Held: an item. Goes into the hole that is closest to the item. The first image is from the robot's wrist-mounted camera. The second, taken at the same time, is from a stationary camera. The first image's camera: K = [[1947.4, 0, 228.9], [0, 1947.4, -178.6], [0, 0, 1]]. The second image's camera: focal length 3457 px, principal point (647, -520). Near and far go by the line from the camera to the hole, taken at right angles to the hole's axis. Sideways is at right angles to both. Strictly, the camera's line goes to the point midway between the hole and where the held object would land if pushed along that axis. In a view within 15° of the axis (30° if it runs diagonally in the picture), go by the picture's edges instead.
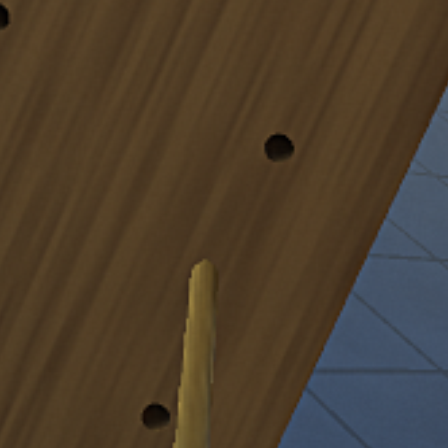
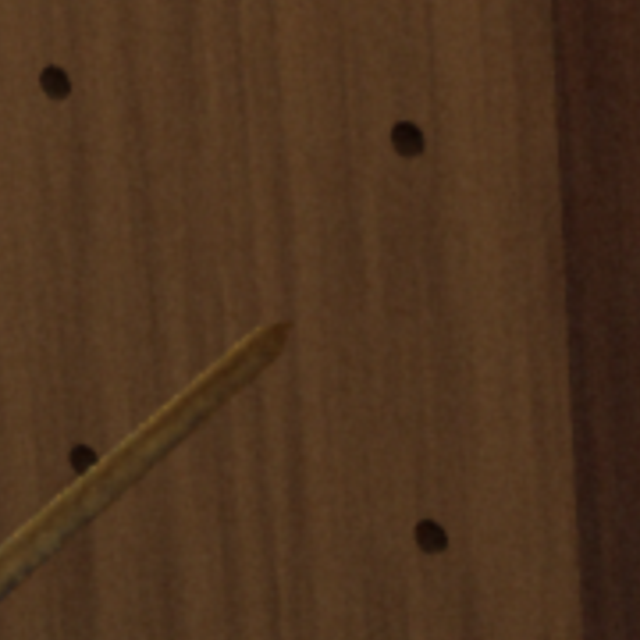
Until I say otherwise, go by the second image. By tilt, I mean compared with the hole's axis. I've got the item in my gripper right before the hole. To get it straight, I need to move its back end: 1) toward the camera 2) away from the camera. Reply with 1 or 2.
2
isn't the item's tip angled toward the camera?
no
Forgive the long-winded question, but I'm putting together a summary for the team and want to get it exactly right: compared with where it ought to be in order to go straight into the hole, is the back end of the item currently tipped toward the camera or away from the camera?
Toward
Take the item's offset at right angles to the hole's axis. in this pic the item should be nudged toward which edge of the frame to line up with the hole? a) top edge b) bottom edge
a
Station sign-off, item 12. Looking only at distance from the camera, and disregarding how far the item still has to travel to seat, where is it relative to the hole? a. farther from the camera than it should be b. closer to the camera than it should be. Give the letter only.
a
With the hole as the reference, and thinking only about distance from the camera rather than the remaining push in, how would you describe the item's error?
Further from the camera than the target
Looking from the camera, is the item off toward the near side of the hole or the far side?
Far side
